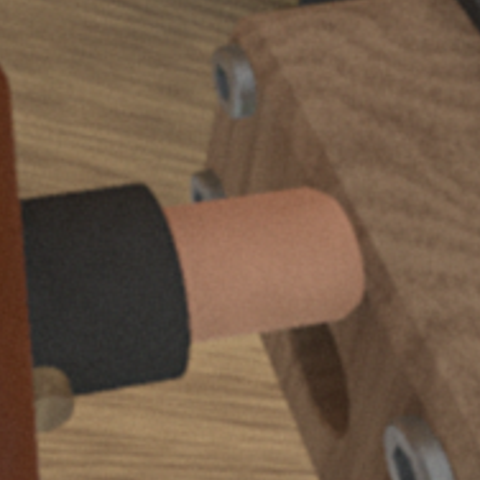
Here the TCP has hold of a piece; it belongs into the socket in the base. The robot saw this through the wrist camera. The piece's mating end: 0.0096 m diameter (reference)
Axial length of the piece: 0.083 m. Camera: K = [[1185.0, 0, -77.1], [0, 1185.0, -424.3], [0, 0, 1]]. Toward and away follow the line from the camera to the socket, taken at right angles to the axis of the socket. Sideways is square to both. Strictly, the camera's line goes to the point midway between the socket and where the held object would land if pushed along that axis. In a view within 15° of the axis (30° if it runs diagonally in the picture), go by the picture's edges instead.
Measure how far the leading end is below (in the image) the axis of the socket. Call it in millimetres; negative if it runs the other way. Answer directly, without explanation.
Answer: -7.4

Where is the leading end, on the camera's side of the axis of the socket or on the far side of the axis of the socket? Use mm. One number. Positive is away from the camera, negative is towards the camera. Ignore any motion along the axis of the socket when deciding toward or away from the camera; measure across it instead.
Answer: -13.0

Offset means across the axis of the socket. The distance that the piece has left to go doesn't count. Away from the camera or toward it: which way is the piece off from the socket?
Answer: toward

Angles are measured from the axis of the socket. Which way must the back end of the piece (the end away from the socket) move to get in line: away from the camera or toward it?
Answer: Away from the camera
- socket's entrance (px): (316, 359)
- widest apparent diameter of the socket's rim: 152 px
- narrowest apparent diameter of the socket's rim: 43 px
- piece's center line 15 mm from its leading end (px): (166, 275)
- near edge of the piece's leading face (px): (357, 243)
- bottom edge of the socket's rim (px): (337, 434)
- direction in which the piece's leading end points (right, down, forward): [0.98, -0.04, 0.18]

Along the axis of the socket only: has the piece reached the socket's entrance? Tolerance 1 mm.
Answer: yes
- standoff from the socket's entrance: 0.3 mm
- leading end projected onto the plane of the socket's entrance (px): (340, 248)
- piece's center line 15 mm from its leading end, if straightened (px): (165, 280)
